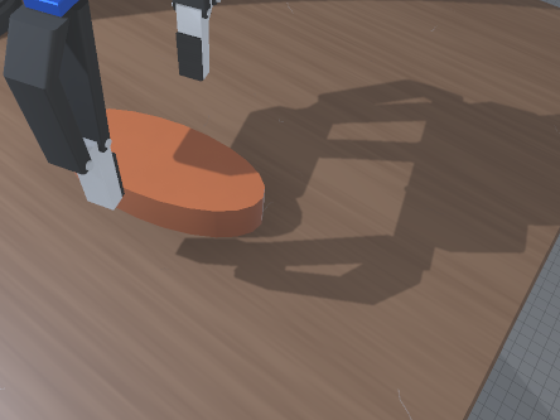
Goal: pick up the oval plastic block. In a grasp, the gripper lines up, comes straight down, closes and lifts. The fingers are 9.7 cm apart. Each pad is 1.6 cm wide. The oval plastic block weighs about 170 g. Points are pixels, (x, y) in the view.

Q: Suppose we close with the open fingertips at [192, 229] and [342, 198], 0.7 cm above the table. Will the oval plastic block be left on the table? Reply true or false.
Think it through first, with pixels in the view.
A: Way in: a finger hits the oval plastic block at [189, 209].
Answer: true
